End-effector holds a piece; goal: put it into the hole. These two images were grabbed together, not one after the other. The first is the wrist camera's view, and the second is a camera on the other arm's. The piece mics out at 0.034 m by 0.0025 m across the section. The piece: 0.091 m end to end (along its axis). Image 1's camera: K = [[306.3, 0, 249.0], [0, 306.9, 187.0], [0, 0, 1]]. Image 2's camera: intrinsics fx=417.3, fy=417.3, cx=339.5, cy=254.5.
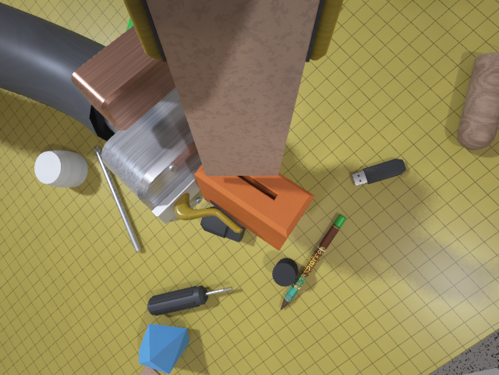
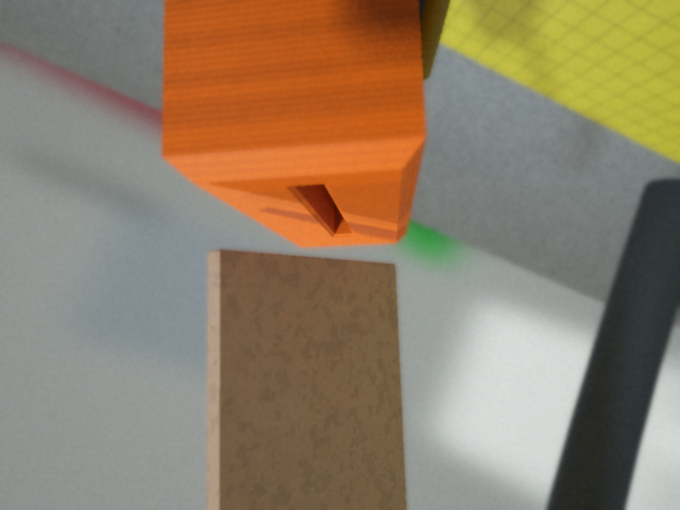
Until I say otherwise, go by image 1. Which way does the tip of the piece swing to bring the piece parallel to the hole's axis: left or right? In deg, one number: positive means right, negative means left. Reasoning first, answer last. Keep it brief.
Tip at (242, 173)
50 mm back along its center line: (239, 112)
If it were straight, that would be at (239, 112)
The difference has a component of 0.0 px right
At about 3.13 px/mm, that's 0.0 / 3.13 = 0.0 mm
Its tail end leans asin(0.0 / 50) = 0° that way
=> 0

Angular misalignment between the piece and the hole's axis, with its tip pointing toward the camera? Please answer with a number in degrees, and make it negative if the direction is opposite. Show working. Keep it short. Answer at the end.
Tip at (242, 173)
50 mm back along its center line: (239, 112)
If it were straight, that would be at (239, 112)
The difference has a component of 0.0 px away from the camera
At about 2.68 px/mm, that's 0.0 / 2.68 = 0.0 mm
Its tail end leans asin(0.0 / 50) = 0° that way
=> 0

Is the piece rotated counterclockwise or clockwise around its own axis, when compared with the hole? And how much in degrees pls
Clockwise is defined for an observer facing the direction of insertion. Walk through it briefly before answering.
Across its tip, its midline runs from (206, 173) to (278, 173)
Matched to the hole, that would run from (213, 154) to (272, 192)
So it's rolled about 35° counterclockwise
=> 35 degrees counterclockwise

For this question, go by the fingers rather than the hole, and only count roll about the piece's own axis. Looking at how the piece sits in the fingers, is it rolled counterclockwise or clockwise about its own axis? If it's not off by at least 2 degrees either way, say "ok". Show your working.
Across its tip, its midline runs from (206, 173) to (278, 173)
Square in the fingers, that would run from (206, 173) to (278, 173)
So it's rolled about 0°
=> ok

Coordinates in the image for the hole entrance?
(246, 177)

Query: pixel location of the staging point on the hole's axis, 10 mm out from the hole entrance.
(246, 169)

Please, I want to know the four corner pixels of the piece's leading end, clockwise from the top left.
(206, 170), (278, 171), (278, 175), (206, 175)

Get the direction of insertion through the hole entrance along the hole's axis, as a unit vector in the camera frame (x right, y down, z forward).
[0.00, 0.34, 0.94]

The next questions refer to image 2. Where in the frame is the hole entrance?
(330, 218)

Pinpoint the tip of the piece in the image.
(320, 258)

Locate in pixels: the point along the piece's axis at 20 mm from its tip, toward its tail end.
(324, 403)

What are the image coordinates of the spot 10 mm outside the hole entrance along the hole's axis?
(332, 286)

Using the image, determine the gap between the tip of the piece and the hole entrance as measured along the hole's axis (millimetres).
6.1

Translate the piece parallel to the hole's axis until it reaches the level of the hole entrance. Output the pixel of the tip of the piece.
(319, 216)

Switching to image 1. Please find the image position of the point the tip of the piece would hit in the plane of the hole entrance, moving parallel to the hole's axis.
(242, 178)

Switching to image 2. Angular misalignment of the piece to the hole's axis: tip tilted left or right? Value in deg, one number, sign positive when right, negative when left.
0
